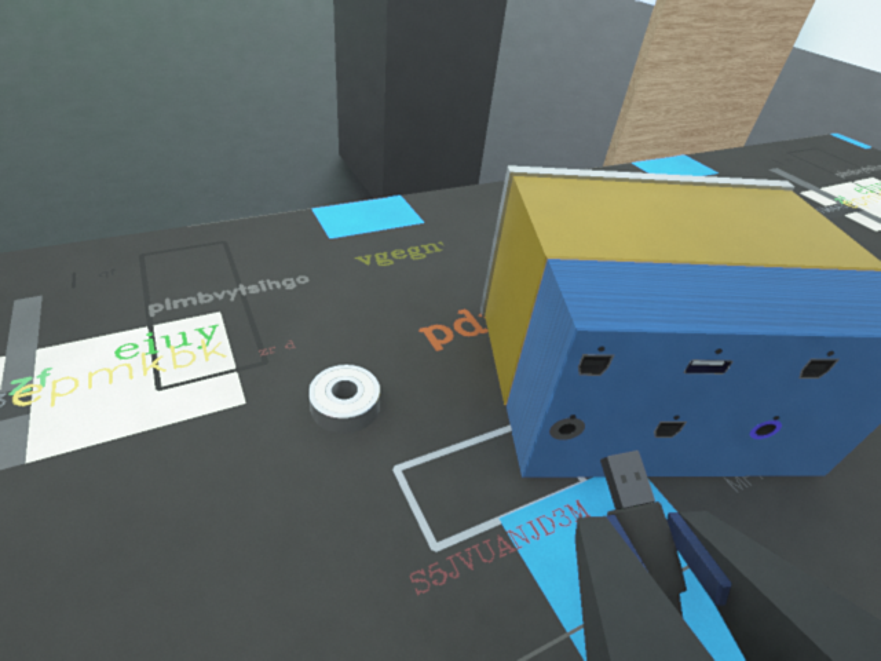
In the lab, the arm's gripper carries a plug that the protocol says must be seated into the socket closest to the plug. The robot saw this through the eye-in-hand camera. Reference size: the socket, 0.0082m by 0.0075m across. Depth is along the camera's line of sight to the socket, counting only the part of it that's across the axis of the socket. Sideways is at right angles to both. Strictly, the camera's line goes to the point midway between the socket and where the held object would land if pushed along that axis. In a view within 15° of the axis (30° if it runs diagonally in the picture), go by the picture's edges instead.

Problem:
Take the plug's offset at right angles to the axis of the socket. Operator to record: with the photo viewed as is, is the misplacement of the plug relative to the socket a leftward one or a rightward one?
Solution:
Leftward
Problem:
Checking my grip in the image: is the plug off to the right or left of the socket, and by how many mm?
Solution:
Left, 3.4 mm
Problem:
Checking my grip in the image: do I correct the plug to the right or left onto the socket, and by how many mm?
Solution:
Right, 3.4 mm
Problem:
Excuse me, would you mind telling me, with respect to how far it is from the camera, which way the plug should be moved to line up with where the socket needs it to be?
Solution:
Farther from the camera
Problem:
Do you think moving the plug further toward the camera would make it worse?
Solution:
Yes
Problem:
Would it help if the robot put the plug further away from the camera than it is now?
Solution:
Yes
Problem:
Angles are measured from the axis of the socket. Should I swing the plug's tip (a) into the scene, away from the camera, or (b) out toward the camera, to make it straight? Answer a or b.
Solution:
a
